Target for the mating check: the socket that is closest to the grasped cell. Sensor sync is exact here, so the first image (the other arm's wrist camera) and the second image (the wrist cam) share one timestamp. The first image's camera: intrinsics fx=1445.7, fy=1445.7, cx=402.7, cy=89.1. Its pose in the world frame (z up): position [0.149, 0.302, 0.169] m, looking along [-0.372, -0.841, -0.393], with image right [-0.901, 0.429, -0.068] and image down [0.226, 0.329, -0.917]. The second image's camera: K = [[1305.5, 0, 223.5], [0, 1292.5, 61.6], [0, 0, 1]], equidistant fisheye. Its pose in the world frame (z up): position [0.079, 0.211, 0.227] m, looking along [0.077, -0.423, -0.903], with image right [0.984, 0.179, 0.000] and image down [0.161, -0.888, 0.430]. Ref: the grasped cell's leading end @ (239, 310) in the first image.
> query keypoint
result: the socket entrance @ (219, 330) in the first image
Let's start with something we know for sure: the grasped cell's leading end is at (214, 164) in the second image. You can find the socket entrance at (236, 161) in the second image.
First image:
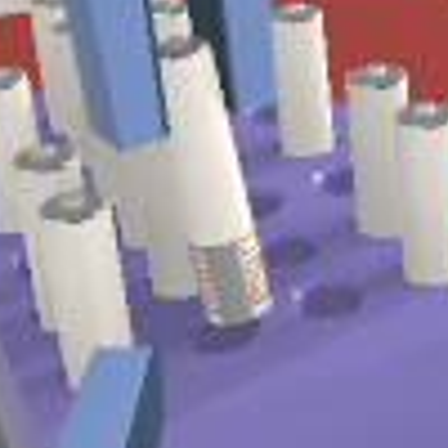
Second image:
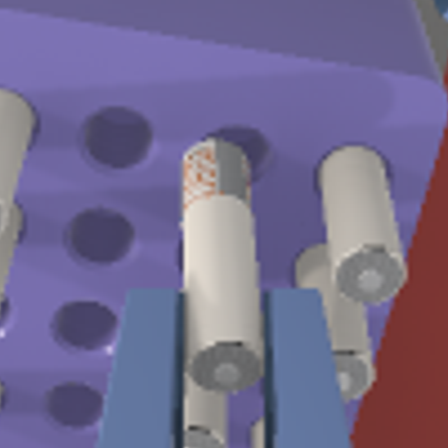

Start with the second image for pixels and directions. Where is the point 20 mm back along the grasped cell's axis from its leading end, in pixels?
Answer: (219, 249)
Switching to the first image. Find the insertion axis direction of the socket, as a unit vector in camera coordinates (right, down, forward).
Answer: [0.07, 0.92, 0.39]
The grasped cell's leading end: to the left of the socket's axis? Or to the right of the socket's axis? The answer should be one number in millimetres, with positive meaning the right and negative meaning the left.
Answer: 3.5
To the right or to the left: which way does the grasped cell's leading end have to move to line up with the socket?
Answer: Left
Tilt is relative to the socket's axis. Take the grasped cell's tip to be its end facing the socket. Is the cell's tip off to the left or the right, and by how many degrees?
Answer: The right, 6°
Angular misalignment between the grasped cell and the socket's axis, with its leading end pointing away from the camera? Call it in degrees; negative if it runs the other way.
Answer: -7
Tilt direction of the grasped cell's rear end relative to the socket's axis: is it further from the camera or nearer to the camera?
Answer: Further
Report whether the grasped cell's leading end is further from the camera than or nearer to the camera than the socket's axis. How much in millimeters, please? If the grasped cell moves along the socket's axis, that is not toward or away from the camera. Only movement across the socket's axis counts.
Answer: 0.8 mm further
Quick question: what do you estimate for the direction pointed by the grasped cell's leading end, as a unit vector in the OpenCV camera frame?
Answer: [0.19, 0.94, 0.29]
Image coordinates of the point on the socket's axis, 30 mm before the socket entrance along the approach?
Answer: (196, 160)
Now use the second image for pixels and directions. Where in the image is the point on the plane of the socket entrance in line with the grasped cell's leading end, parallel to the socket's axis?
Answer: (214, 156)
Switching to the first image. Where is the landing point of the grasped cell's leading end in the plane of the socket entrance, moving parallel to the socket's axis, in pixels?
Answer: (241, 324)
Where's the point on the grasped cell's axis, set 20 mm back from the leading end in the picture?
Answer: (211, 195)
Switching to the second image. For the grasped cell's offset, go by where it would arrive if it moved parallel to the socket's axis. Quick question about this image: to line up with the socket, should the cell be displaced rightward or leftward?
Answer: It should be displaced rightward.
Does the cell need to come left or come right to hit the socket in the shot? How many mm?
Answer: Right, 3.5 mm
